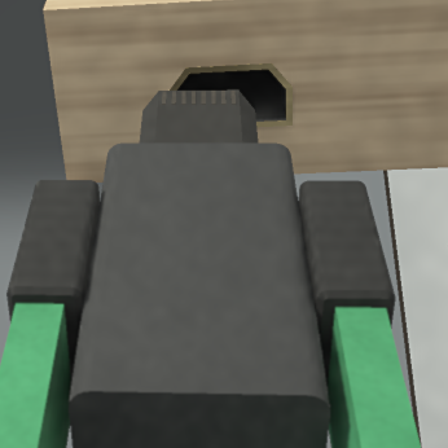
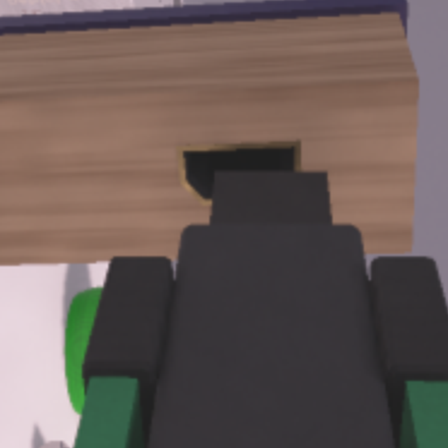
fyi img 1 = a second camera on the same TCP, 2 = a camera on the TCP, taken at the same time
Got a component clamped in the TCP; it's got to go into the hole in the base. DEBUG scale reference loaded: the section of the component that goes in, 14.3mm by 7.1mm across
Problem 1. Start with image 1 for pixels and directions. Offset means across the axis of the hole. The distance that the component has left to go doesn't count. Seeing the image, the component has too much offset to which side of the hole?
The left

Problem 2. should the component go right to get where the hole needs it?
yes

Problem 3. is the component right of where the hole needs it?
no

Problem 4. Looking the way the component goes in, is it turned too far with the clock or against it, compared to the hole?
With it

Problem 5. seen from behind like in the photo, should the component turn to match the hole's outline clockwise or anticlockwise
anticlockwise
